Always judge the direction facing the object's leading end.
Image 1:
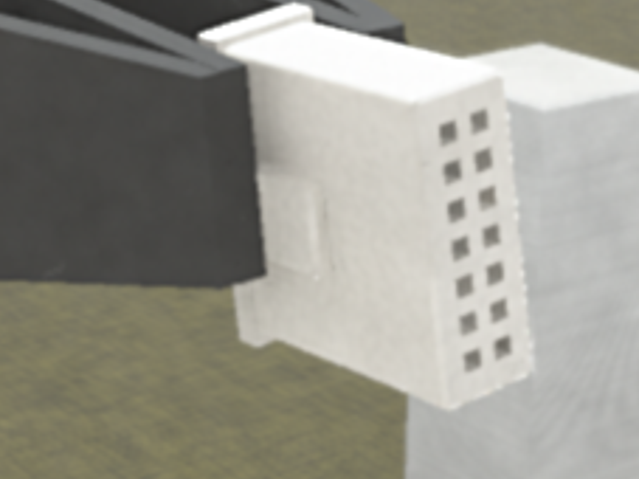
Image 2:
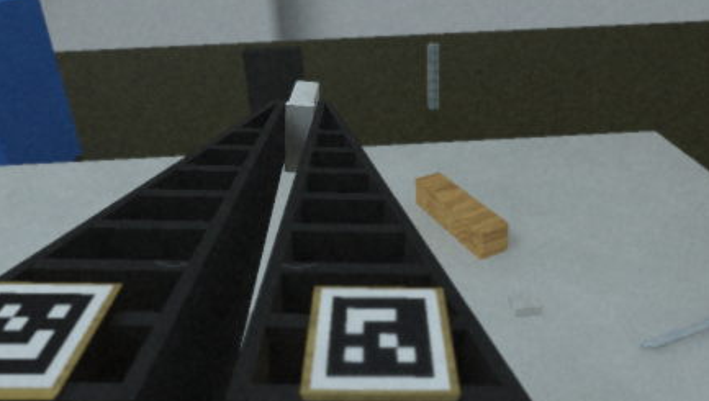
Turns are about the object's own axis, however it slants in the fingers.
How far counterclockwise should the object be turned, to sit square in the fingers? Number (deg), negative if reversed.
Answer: -3
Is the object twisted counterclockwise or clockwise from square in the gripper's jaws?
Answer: Counterclockwise
